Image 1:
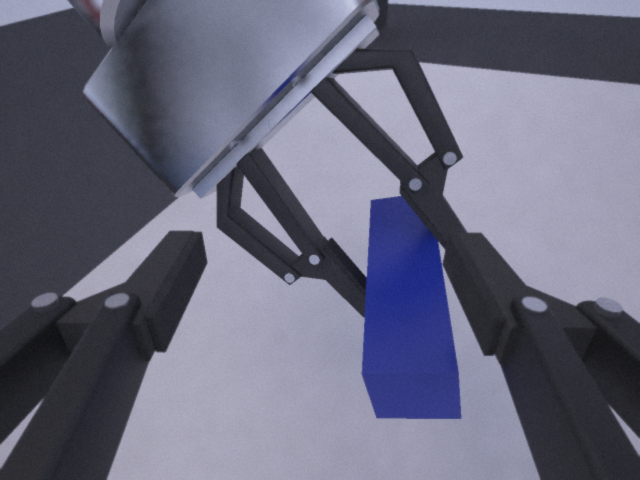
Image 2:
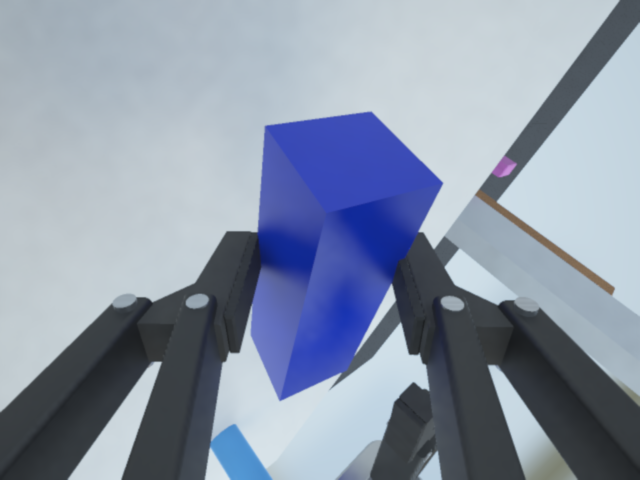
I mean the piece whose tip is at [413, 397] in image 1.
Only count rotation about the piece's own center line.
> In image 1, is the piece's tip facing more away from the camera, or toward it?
toward
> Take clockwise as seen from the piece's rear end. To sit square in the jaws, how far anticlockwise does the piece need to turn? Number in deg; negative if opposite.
-29
